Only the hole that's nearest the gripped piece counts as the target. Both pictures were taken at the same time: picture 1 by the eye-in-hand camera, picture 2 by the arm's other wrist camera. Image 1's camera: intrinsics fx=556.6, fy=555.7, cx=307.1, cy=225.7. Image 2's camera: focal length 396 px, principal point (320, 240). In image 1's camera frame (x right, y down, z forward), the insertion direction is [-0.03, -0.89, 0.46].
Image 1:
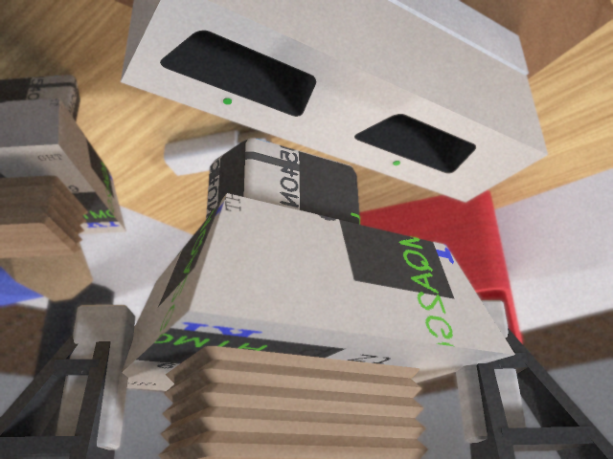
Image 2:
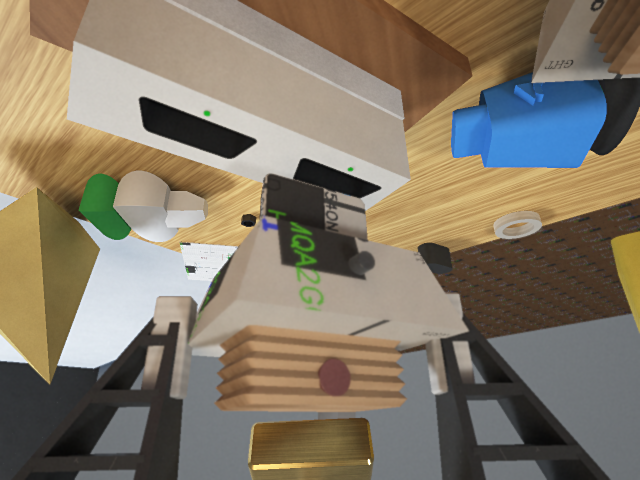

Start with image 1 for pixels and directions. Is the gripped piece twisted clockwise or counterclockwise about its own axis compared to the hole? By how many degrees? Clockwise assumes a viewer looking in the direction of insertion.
counterclockwise, 4°

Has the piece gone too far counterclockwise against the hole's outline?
Yes

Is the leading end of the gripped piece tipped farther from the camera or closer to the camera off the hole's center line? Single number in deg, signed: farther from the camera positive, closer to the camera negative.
-1

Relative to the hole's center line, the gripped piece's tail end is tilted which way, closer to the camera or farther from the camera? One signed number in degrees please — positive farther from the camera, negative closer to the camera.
1

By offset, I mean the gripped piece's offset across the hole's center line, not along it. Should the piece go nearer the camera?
Yes

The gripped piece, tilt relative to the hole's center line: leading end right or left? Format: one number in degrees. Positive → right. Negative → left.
0

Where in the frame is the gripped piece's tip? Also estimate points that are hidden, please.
(291, 167)

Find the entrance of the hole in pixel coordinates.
(247, 74)

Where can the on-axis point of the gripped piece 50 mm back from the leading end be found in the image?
(292, 394)

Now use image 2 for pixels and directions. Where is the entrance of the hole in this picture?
(334, 182)

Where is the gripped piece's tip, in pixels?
(308, 197)

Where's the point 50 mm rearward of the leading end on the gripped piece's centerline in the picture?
(310, 359)

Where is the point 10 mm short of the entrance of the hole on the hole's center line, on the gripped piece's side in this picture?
(335, 206)

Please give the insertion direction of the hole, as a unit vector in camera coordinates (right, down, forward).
[-0.01, -0.90, 0.44]

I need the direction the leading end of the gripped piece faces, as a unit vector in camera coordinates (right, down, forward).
[-0.02, -0.89, 0.45]

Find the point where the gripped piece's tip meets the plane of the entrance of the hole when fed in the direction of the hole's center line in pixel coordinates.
(309, 159)

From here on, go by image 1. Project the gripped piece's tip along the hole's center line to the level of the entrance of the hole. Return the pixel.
(290, 114)

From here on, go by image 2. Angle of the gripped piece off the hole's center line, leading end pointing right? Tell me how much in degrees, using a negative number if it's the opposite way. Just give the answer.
0

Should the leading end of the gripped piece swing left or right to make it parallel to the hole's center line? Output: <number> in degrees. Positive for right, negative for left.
0
